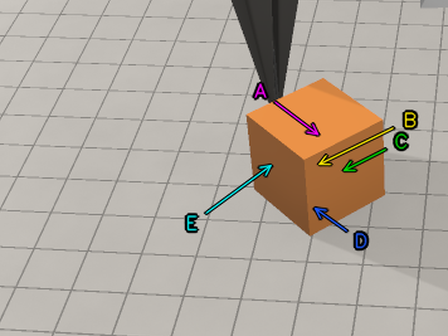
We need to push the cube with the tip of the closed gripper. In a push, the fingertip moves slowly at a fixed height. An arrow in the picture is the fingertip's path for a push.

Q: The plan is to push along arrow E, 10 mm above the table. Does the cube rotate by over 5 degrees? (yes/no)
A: yes
